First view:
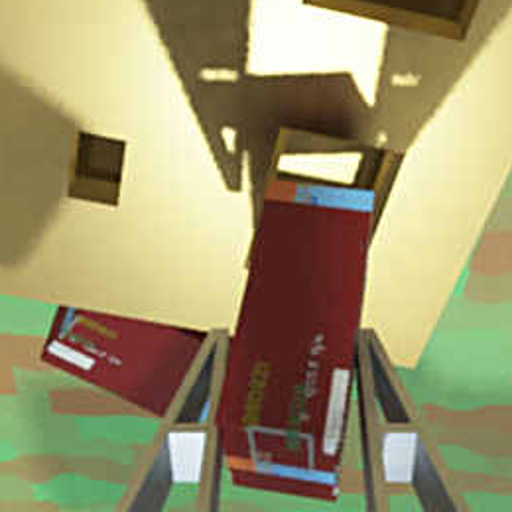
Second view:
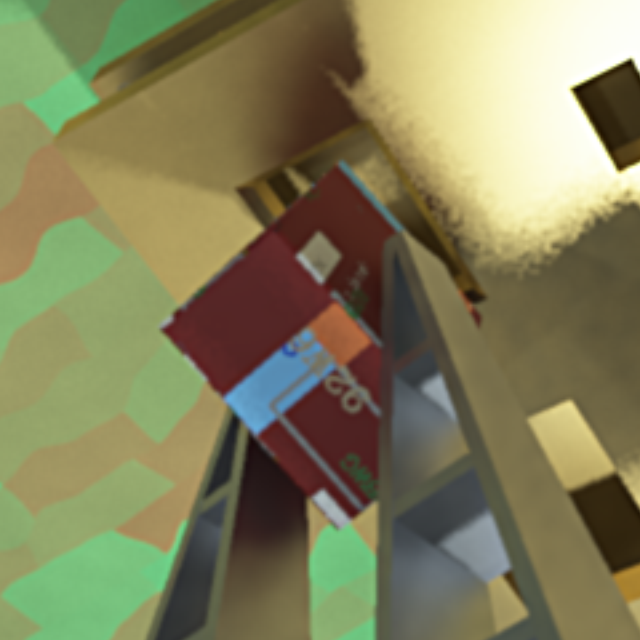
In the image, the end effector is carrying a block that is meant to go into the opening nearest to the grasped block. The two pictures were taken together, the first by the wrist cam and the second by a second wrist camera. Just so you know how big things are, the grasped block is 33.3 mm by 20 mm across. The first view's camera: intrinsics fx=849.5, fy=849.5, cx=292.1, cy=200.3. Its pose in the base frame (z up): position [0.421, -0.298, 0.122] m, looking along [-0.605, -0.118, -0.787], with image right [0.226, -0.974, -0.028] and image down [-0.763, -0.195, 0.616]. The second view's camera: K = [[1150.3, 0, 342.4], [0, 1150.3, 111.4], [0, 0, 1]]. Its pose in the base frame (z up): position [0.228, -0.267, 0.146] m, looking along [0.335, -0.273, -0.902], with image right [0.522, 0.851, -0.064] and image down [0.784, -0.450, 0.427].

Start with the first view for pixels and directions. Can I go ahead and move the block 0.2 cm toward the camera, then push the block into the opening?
No. That move goes the wrong way. Swing the block's back end 8° right and 17° toward the camera, pivoting on its leading end. Twist it 13° clockwise, as seen from its back end. Move the block 0.2 cm away from the camera. Then slide it straight in.
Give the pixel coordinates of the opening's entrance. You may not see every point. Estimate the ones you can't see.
(320, 214)
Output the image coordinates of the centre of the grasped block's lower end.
(321, 231)
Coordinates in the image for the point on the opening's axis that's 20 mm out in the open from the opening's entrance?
(320, 279)
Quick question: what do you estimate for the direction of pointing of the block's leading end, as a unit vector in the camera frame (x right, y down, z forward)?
[0.17, -0.81, 0.56]
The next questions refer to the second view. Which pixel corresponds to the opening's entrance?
(363, 244)
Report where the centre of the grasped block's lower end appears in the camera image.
(366, 275)
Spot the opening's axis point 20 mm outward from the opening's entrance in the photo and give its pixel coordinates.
(357, 314)
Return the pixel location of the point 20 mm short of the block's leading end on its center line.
(345, 311)
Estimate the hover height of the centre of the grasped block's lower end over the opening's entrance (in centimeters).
0.7 cm
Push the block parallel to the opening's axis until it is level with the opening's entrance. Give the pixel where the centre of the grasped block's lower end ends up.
(368, 251)
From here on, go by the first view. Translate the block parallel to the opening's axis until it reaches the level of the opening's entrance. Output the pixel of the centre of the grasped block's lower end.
(321, 208)
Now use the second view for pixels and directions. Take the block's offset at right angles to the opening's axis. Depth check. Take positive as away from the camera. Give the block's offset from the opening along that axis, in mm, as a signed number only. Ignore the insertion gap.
+1
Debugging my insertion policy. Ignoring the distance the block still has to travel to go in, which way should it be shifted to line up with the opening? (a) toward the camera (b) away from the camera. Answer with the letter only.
a
